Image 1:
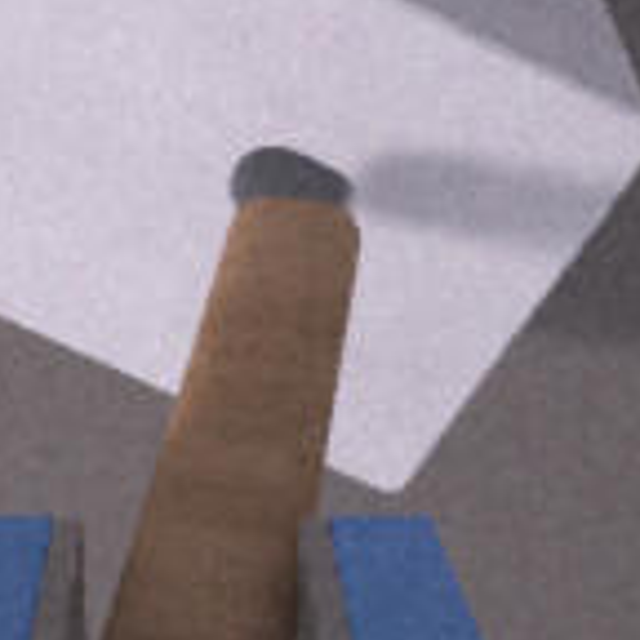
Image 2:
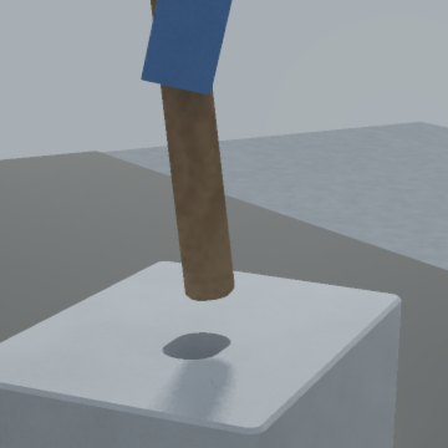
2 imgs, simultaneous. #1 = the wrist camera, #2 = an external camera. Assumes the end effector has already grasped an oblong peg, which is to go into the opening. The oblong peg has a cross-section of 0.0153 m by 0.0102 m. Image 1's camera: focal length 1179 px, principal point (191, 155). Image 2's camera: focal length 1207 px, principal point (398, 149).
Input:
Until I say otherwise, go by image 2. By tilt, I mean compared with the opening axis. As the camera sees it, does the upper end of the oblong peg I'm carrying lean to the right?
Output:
No

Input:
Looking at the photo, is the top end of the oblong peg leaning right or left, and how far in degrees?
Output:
Left, 8°

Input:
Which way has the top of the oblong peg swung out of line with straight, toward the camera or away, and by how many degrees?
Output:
Away from the camera, 4°

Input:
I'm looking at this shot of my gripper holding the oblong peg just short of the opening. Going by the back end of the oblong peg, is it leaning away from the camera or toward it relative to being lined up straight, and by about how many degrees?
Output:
Away from the camera, 4°

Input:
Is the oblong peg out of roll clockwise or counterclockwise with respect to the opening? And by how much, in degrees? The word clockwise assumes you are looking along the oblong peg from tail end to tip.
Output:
counterclockwise, 25 degrees

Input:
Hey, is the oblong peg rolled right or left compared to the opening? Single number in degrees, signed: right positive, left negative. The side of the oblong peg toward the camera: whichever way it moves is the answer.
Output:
25

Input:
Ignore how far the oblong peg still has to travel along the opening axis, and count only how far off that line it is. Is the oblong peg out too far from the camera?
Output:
No

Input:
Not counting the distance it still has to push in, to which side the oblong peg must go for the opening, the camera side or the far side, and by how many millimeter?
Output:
To the far side, 1.4 mm.
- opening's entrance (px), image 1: (294, 197)
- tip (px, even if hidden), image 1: (297, 228)
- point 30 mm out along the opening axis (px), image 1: (269, 333)
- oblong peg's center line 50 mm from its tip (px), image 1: (210, 592)
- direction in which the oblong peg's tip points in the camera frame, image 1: [0.22, -0.56, 0.80]
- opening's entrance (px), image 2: (197, 345)
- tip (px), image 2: (210, 292)
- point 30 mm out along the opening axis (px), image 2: (200, 208)
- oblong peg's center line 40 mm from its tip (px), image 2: (188, 103)
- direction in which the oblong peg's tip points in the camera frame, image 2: [0.09, 0.99, 0.14]
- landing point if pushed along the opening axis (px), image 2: (209, 348)
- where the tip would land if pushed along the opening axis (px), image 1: (305, 179)

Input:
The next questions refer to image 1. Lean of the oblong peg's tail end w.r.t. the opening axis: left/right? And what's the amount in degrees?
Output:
left, 2 degrees

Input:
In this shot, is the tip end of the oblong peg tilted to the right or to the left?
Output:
It's tilted to the right.
